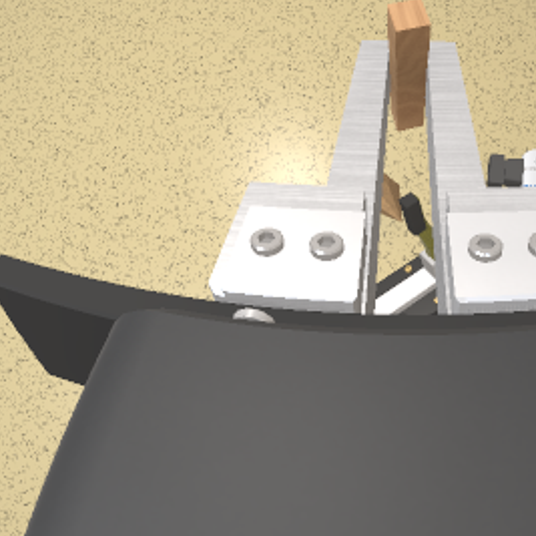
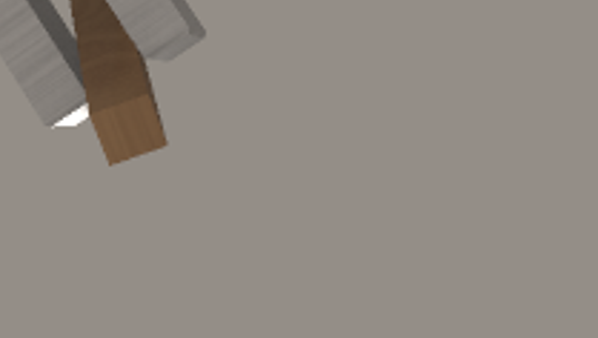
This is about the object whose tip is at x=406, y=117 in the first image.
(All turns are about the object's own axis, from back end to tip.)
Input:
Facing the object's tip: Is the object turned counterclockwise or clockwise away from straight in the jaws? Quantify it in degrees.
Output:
Clockwise, 16°
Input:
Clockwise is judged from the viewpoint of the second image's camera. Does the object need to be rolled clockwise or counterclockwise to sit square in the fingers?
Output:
Counterclockwise
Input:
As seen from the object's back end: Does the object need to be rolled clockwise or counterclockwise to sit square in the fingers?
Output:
Clockwise
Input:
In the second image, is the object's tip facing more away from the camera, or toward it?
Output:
Toward
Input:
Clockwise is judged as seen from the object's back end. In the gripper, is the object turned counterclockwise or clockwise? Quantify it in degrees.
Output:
Counterclockwise, 16°
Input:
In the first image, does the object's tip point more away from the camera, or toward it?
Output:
Away
